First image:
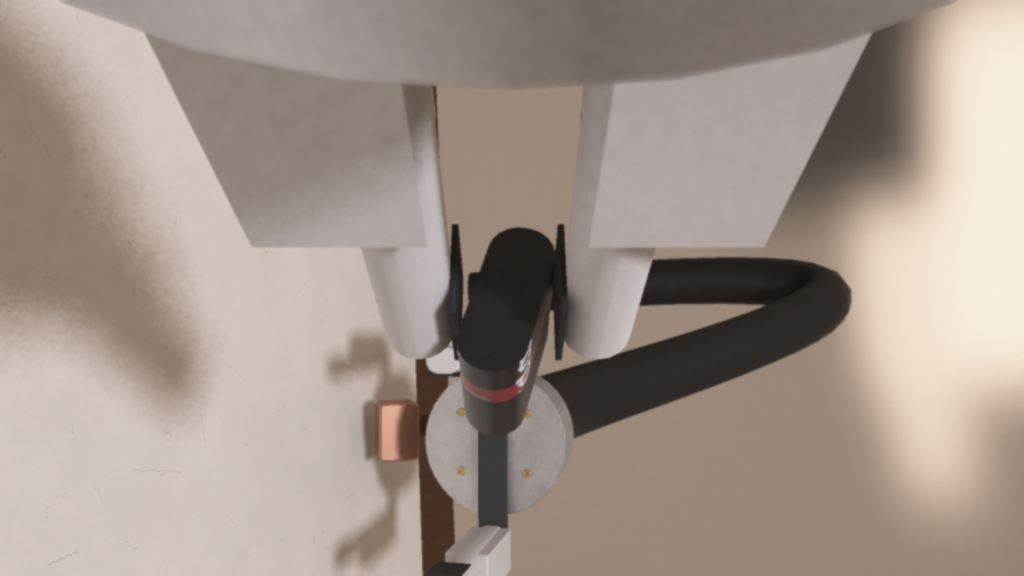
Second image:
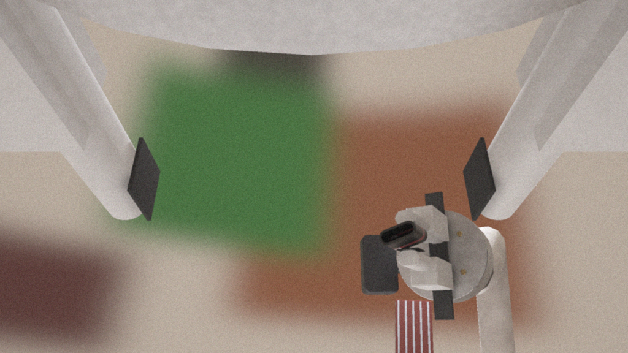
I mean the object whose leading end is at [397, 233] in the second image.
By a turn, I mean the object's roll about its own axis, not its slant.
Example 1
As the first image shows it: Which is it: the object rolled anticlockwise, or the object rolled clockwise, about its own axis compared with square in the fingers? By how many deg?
16° clockwise
